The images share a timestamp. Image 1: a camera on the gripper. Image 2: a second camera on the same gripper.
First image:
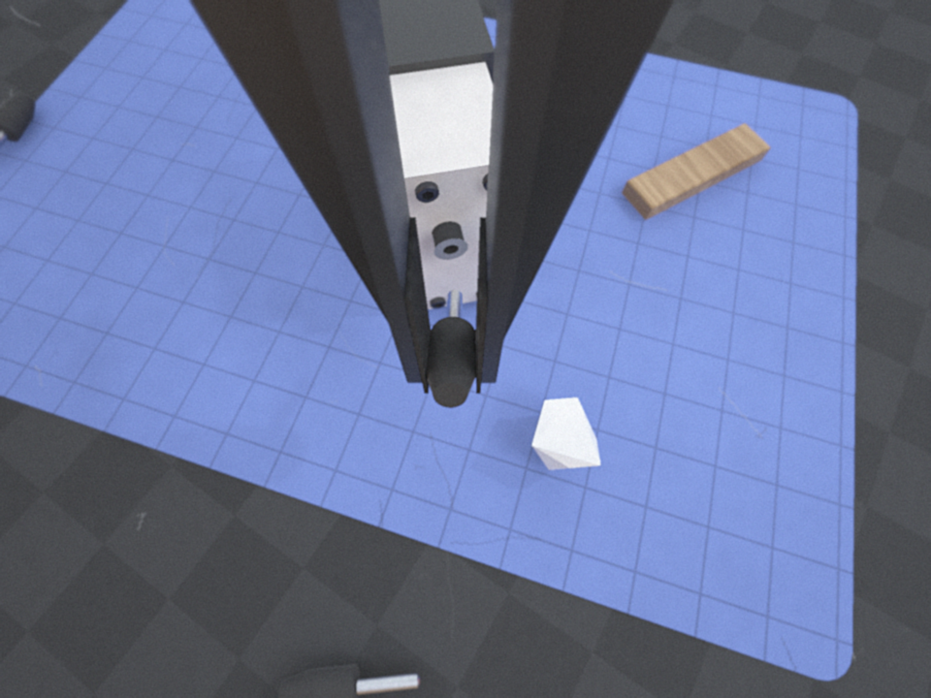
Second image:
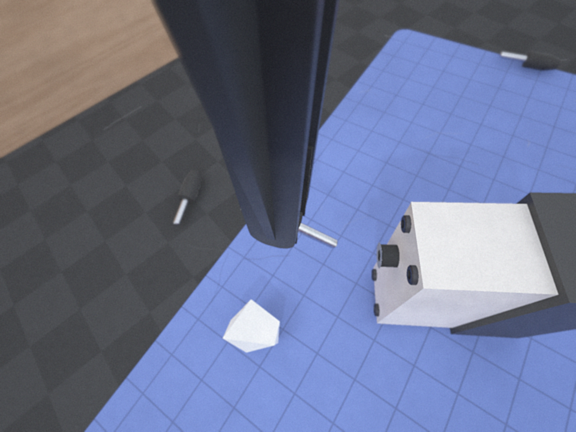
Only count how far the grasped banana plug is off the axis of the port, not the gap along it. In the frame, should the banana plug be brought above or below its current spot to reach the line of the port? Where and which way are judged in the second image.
Below

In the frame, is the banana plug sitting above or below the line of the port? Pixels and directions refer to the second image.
Above

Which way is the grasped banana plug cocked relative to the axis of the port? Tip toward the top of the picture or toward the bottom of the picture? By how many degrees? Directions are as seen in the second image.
21.0 degrees down

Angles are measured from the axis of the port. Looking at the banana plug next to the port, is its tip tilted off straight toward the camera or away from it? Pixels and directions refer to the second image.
Its tip is tilted off away from the camera.

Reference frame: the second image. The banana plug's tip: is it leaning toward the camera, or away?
away

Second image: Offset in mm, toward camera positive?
3.3 mm

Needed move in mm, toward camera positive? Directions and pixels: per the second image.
-3.3 mm
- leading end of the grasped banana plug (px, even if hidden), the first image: (455, 295)
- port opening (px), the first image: (451, 249)
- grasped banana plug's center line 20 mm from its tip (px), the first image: (452, 340)
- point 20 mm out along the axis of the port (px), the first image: (465, 310)
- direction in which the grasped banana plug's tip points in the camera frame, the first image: [0.01, -0.62, 0.79]
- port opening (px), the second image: (379, 255)
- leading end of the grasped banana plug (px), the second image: (335, 244)
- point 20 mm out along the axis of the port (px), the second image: (327, 253)
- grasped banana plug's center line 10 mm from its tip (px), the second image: (313, 234)
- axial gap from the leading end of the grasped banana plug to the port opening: 17.1 mm
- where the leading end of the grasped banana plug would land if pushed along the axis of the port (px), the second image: (381, 245)
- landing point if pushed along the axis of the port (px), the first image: (443, 241)

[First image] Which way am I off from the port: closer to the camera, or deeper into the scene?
Closer to the camera.

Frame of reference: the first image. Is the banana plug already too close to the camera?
Yes

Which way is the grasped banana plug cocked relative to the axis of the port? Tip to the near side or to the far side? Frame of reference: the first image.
far side
